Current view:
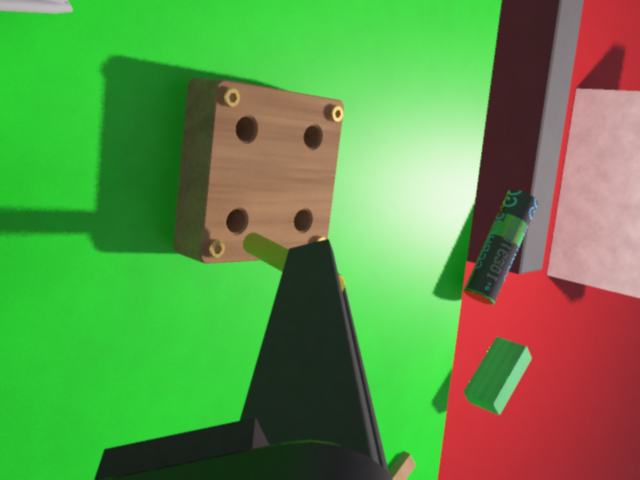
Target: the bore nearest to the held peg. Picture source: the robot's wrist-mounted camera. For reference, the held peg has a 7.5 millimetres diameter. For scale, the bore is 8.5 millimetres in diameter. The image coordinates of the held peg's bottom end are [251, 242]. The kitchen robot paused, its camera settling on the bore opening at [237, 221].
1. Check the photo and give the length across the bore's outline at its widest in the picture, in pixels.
24

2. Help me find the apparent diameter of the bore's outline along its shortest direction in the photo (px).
19

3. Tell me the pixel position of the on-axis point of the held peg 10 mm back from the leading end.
[266, 250]

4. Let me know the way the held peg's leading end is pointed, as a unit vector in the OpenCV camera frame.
[-0.60, -0.27, 0.75]

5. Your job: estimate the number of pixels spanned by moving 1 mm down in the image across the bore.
2.9

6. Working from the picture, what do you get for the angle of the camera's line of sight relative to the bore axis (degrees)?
39

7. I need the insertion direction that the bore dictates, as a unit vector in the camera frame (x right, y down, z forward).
[-0.70, -0.20, 0.69]

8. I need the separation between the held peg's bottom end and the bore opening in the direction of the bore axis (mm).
8

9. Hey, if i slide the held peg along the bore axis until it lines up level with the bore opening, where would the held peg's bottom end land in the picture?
[237, 237]

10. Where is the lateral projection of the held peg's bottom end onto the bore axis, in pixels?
[251, 225]

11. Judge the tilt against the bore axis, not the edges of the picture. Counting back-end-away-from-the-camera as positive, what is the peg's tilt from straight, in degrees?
-6 degrees

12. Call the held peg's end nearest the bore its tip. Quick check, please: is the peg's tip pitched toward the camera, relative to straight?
No

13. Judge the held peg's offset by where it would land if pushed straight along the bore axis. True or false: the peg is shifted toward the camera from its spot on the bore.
False

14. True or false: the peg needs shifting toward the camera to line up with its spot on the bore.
True
